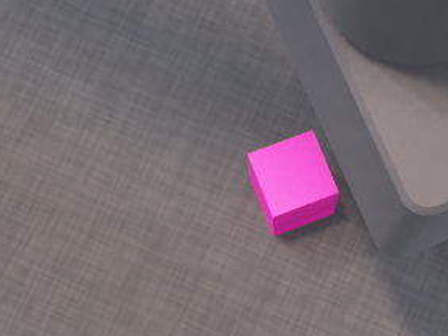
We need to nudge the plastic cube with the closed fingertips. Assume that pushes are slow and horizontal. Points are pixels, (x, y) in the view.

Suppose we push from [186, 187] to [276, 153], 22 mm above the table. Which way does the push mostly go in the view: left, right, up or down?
right

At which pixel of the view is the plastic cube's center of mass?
[292, 185]

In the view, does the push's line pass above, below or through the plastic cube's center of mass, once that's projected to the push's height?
Above it

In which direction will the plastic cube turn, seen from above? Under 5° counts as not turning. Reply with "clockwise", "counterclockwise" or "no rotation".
clockwise
